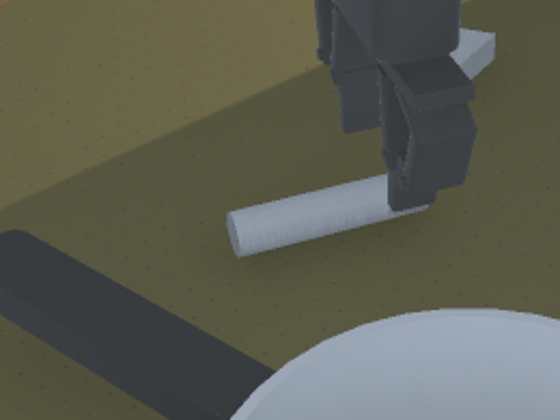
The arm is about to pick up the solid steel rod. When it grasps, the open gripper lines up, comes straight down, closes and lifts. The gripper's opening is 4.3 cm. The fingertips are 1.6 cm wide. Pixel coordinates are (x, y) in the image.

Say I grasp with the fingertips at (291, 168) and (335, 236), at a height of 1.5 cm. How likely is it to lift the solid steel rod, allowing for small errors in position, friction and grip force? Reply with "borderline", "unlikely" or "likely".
unlikely
